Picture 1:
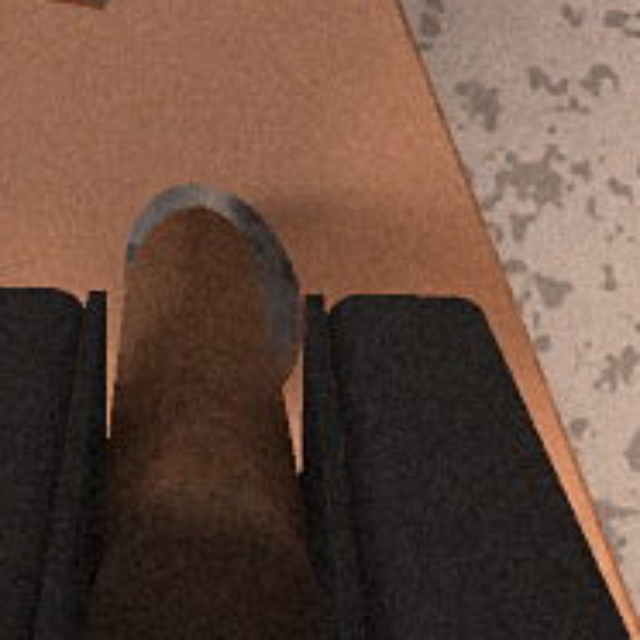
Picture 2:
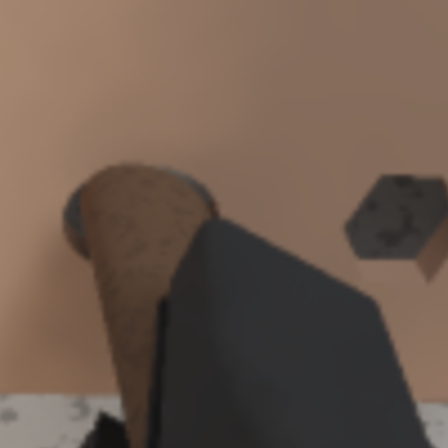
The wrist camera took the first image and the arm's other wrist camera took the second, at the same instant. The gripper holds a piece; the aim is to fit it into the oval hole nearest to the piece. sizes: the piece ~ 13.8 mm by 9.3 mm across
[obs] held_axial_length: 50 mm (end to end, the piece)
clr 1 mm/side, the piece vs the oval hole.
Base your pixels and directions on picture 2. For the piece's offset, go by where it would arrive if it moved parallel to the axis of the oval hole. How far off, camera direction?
1.3 mm too close to the camera.
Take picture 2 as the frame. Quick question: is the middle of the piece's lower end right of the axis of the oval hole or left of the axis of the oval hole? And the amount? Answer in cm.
Right, 0.06 cm
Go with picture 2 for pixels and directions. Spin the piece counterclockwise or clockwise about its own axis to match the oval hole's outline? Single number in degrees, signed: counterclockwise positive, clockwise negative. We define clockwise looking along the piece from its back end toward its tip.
22
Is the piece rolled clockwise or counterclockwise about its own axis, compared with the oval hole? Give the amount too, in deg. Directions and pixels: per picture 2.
Clockwise, 22°
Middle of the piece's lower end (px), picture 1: (194, 310)
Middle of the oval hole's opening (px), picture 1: (214, 297)
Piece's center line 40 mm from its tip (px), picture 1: (202, 554)
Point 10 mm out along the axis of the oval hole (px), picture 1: (217, 339)
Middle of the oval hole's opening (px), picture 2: (141, 219)
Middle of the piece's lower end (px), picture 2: (145, 213)
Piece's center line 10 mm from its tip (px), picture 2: (160, 263)
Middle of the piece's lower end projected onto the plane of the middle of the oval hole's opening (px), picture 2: (143, 205)
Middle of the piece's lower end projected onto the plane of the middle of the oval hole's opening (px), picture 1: (194, 303)
